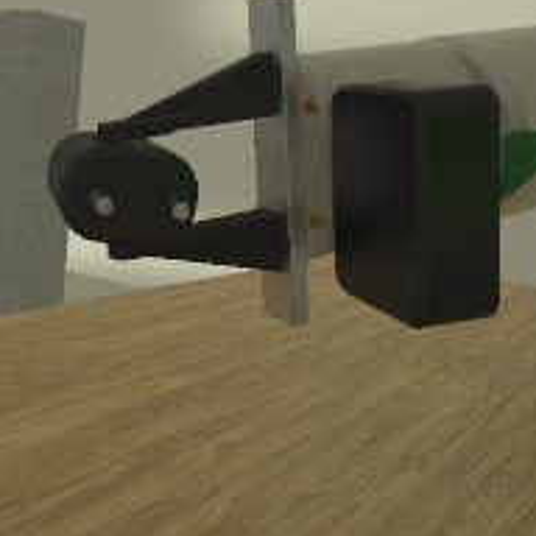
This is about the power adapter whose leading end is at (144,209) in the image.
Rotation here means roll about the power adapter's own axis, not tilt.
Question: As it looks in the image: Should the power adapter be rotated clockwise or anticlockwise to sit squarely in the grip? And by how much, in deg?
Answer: Anticlockwise, 10°
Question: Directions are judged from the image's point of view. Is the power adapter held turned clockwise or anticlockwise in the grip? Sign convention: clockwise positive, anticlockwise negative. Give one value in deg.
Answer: 10
